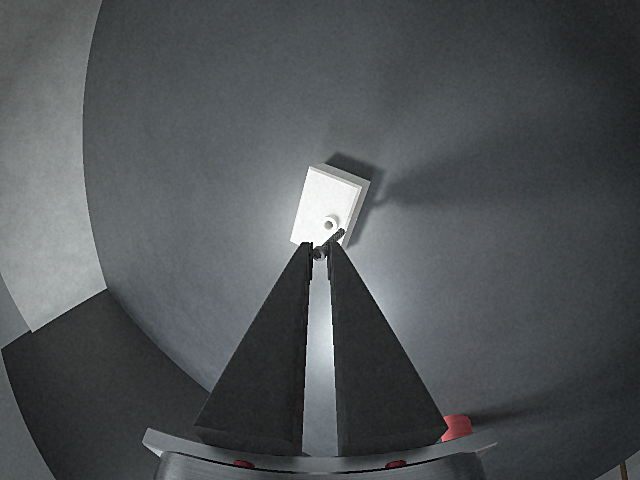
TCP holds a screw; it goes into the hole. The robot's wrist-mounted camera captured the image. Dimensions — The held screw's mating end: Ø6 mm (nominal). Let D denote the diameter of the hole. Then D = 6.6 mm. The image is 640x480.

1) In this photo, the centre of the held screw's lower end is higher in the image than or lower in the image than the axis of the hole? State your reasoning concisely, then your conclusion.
Leading end at (341, 231), hole at (328, 225)
Gap along the axis ≈ 1.8 mm
Pushed straight in, it lands at (342, 230)
Its miss has a component of 3.5 px down in the image
Scale that way ≈ 1.25 px/mm
Offset = 3.5 / 1.25 = 2.8 mm
Answer: Lower

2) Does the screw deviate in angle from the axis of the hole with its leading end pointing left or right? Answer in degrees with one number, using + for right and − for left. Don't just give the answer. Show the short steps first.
Leading end at (341, 231)
30 mm back along its center line: (325, 247)
If it were straight, that would be at (325, 246)
The difference has a component of 0.3 px left
At about 1.46 px/mm, that's 0.3 / 1.46 = 0.2 mm
Its tail end leans asin(0.2 / 30) = 0° that way
Answer: 0

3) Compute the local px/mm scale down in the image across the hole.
1.2

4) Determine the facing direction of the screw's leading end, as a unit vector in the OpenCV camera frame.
[0.42, -0.37, 0.83]

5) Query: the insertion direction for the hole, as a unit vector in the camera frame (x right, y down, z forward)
[0.42, -0.35, 0.84]
